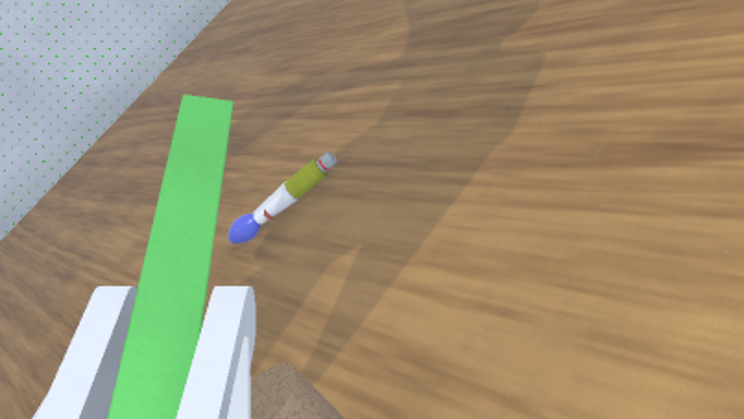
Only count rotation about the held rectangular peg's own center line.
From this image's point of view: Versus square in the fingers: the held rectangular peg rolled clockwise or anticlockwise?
Clockwise
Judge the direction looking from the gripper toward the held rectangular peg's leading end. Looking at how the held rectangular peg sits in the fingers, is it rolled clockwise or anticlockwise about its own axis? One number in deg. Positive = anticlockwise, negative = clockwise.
-12.3
